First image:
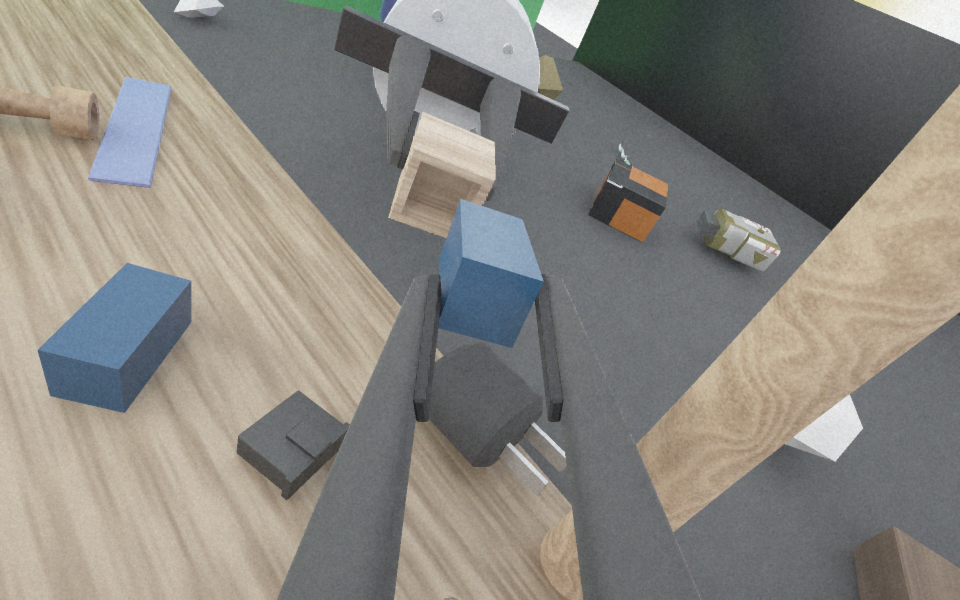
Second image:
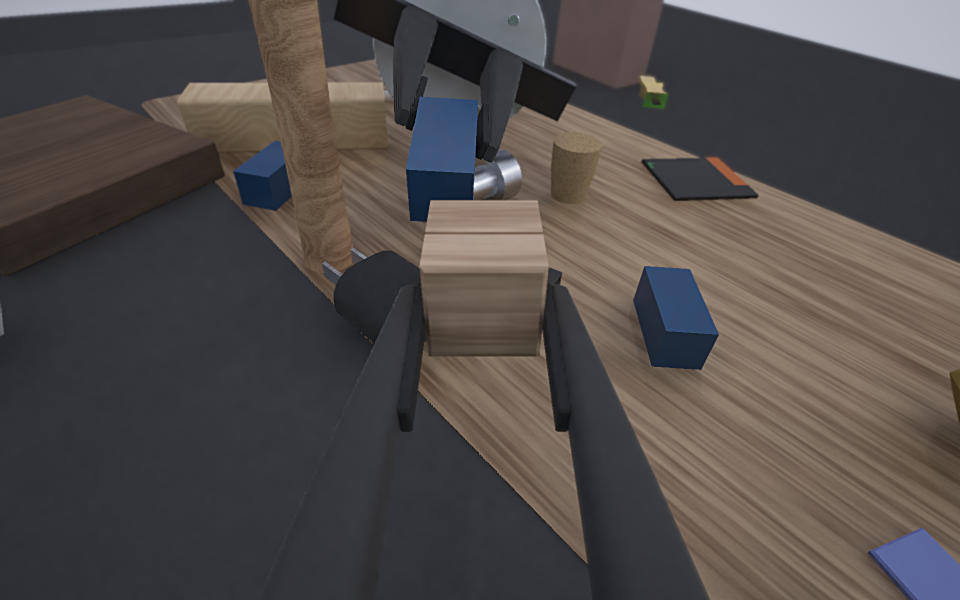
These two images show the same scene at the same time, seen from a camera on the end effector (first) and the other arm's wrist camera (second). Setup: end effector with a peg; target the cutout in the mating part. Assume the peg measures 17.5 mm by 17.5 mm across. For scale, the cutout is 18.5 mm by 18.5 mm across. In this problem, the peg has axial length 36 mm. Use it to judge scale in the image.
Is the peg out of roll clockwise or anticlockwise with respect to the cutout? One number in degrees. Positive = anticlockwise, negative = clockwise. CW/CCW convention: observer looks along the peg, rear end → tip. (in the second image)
3

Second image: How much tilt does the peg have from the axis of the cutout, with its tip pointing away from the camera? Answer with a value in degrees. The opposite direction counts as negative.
11

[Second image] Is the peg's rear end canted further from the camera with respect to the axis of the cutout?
No

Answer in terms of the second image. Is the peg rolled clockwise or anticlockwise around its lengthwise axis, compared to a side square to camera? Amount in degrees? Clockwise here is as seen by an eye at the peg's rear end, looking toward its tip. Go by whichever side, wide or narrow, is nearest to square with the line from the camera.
6 degrees clockwise

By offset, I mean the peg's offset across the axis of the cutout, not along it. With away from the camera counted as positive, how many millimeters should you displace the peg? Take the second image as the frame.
2.1 mm

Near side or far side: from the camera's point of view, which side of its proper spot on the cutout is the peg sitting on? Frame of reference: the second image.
Near side

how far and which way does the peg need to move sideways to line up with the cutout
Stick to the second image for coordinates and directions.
12.0 mm right

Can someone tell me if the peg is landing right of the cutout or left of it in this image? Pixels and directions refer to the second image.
It's landing left of it.

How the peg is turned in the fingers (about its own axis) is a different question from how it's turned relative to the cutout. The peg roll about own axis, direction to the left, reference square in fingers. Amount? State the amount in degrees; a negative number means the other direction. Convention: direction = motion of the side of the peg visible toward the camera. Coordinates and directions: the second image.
20
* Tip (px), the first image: [480, 238]
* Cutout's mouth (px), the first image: [440, 199]
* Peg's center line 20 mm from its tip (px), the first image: [484, 271]
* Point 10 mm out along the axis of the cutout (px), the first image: [437, 217]
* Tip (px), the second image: [440, 198]
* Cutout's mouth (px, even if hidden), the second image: [484, 244]
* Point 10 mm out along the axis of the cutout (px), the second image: [484, 223]
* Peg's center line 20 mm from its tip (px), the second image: [445, 154]
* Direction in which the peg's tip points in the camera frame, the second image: [-0.02, 0.78, -0.63]
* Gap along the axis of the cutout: 17.7 mm
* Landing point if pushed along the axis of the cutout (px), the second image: [435, 233]
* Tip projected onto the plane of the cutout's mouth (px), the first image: [481, 205]
